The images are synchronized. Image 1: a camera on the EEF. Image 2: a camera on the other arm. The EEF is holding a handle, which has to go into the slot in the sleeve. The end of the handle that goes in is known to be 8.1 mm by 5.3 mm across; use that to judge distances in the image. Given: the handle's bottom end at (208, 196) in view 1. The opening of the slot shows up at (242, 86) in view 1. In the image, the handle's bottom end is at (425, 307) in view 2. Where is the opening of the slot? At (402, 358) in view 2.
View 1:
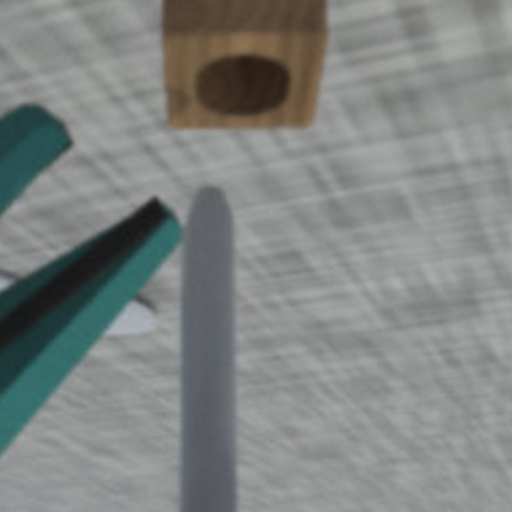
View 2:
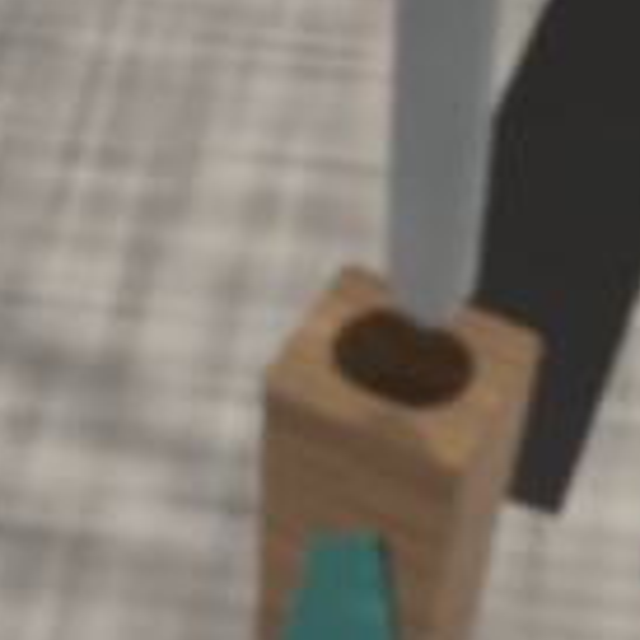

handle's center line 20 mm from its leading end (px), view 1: (208, 361)
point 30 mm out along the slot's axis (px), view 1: (248, 337)
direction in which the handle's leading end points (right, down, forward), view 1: [0.01, -0.95, 0.30]
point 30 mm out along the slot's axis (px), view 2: (436, 95)
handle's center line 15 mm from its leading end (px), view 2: (435, 169)
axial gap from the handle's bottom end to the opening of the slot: 12.0 mm
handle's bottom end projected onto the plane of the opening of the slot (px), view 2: (412, 400)
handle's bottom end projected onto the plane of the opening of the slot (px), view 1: (207, 100)
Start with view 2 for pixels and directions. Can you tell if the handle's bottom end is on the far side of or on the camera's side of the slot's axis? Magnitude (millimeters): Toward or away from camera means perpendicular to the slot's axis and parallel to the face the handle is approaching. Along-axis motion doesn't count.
4.8 mm to the camera's side
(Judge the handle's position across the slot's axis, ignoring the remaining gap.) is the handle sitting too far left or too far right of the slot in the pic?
too far right
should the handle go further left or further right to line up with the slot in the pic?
further left
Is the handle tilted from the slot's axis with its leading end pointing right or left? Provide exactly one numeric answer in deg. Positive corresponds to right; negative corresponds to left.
3
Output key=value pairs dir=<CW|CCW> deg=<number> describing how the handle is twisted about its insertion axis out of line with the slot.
dir=CW deg=16
